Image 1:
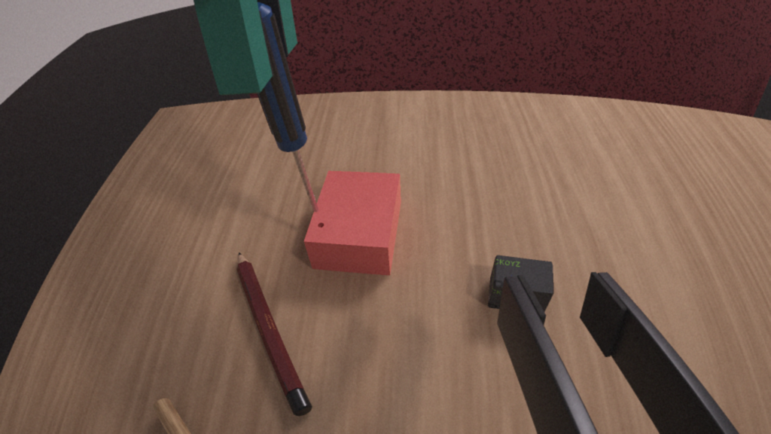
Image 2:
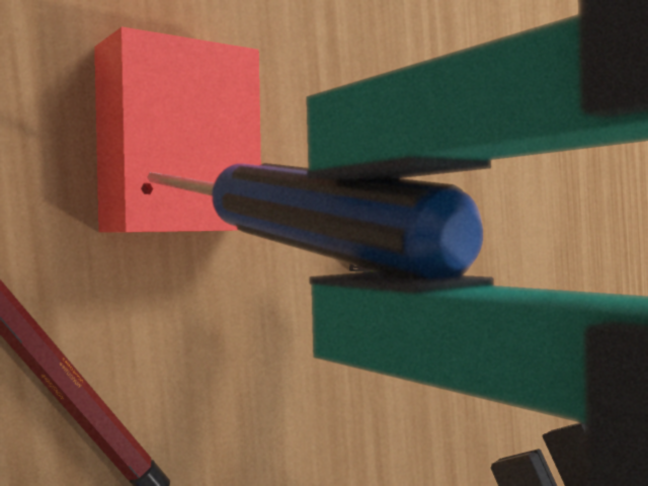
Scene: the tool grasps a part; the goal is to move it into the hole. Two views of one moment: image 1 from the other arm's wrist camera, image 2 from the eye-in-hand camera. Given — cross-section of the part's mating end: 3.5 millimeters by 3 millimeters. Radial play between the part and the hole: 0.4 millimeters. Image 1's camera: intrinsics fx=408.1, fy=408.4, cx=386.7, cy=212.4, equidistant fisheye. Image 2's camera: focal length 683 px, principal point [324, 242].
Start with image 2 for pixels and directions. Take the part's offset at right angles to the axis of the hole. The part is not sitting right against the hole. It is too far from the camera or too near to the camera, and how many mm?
Too near to the camera, by 1.5 mm.
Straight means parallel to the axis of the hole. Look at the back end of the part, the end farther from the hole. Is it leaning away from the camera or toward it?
Toward it
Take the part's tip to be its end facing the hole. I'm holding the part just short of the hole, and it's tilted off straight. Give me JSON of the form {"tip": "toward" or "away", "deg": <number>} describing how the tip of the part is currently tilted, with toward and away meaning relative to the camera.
{"tip": "away", "deg": 2}
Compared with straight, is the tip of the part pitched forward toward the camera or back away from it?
The tip is pitched back away from the camera.
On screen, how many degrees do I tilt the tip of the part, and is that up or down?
8°, down
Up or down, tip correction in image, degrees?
Down 8°
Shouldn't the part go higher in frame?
No
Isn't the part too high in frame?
Yes
